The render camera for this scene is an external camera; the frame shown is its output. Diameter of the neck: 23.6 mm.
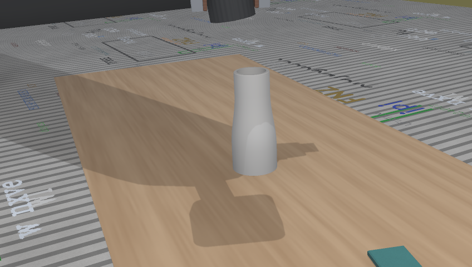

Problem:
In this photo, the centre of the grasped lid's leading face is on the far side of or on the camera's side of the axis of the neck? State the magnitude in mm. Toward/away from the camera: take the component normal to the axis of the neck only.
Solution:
Hard to tell from this view: probably between 9 mm to the camera's side and 3 mm to the far side. A closer look or another angle would help.
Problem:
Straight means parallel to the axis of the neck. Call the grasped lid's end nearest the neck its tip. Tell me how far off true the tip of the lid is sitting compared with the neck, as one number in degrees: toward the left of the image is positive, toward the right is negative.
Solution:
-8°
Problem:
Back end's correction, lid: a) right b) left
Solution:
a
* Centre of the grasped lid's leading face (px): (232, 17)
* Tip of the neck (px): (251, 70)
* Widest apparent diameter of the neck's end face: 35 px
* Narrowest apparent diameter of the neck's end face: 8 px
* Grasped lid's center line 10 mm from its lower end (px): (229, 2)
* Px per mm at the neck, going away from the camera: 0.4
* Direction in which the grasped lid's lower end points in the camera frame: [0.18, 0.93, 0.32]
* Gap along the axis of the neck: 35 mm
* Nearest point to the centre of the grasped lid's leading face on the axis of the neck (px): (249, 17)
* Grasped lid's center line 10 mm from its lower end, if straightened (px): (232, 1)
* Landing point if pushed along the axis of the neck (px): (235, 71)
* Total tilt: 8°
